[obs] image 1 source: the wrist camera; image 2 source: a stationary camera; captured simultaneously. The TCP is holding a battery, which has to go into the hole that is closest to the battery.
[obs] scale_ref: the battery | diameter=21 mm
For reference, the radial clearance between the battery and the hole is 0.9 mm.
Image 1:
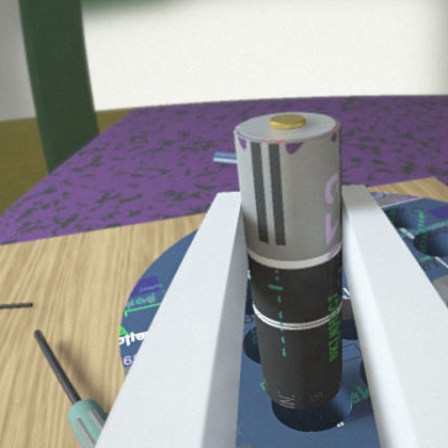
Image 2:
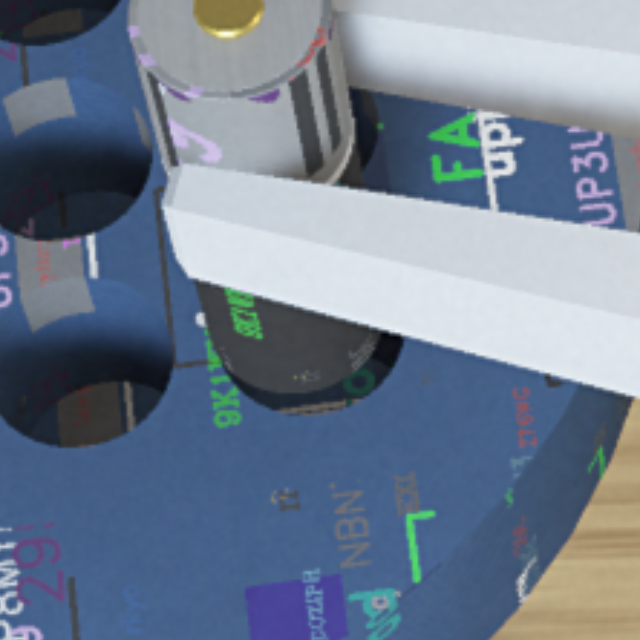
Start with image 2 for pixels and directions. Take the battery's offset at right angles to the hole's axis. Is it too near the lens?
Yes

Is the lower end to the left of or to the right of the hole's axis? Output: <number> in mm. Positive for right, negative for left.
-1.3

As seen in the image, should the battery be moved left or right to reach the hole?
Right
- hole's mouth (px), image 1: (311, 400)
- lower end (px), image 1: (303, 380)
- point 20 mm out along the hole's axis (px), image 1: (309, 349)
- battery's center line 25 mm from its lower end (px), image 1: (298, 309)
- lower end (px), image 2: (295, 314)
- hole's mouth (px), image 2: (310, 329)
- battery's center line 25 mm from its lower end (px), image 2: (274, 215)
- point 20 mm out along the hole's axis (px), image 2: (293, 252)
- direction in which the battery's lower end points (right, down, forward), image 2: [0.04, 0.44, 0.90]
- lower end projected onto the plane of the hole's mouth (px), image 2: (302, 344)
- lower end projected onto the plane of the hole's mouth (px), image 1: (304, 400)
